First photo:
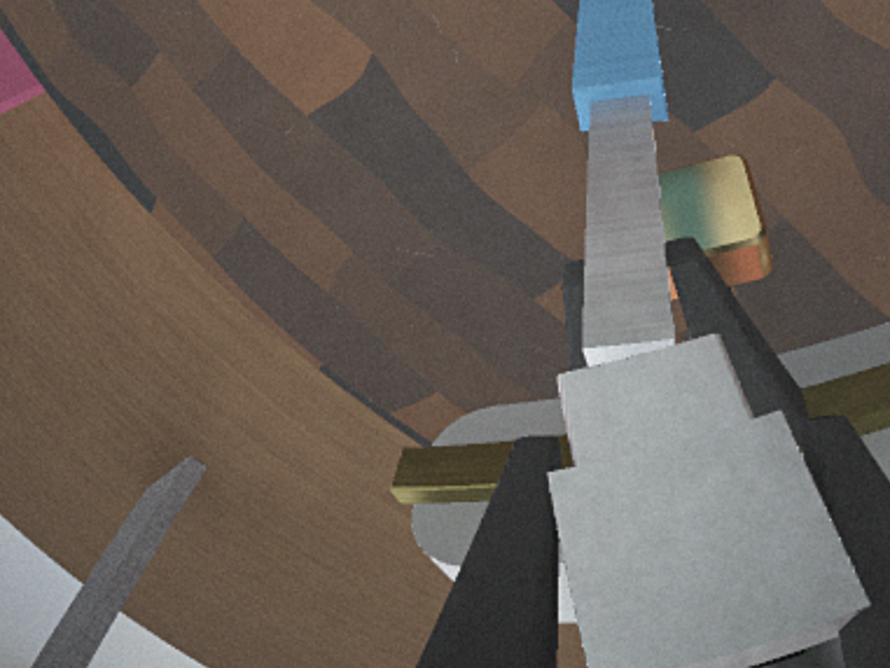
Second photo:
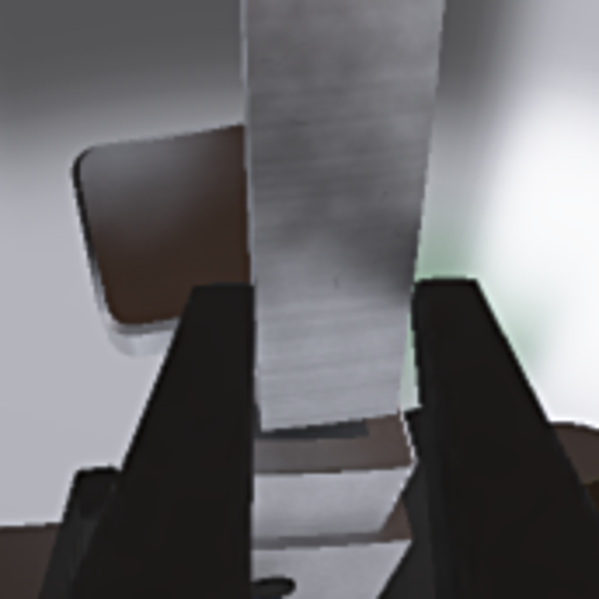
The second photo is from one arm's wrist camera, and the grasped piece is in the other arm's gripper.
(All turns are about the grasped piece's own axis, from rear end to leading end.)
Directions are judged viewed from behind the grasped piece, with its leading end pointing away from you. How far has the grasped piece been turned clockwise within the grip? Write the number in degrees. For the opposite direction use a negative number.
-7
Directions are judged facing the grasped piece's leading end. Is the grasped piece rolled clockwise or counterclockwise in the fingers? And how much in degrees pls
7° clockwise
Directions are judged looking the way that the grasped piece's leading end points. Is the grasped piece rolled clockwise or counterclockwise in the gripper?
Counterclockwise
